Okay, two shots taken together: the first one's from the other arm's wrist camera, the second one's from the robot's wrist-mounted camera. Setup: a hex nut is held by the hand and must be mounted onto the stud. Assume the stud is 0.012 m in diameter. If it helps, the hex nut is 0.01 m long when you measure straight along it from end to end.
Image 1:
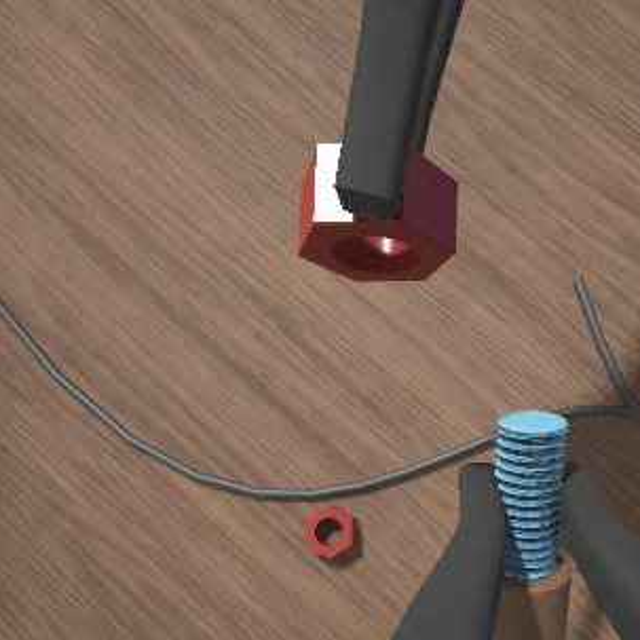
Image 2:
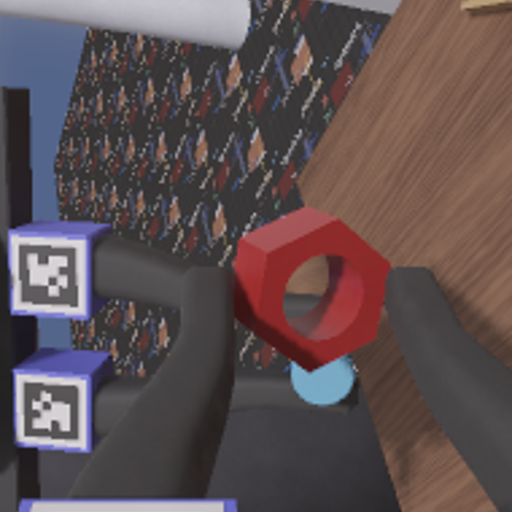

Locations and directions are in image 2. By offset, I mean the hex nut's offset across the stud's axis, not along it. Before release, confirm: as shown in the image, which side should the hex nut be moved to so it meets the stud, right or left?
Right

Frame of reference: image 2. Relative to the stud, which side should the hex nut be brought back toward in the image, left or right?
Right

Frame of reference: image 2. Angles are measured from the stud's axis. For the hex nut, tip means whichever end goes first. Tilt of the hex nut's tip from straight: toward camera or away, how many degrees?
Toward, 5°

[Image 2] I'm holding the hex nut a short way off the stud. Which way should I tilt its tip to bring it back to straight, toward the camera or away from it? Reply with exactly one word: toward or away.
away

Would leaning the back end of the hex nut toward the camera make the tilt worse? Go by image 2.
No

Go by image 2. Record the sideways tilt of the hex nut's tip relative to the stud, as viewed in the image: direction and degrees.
Left, 25°

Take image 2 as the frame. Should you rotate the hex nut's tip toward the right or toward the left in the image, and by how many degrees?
Toward the right, 25°

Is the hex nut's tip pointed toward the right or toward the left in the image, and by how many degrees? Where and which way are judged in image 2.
Toward the left, 25°

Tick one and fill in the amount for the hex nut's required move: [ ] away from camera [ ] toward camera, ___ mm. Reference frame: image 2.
Away from camera, 24.9 mm
